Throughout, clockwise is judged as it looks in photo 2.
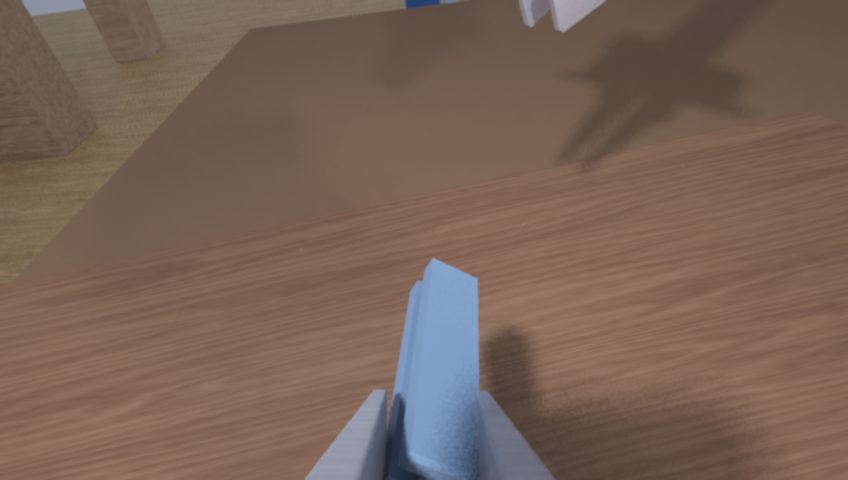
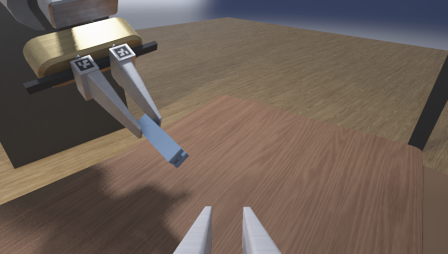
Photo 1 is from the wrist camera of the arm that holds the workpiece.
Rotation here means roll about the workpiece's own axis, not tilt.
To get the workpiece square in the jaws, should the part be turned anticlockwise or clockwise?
clockwise
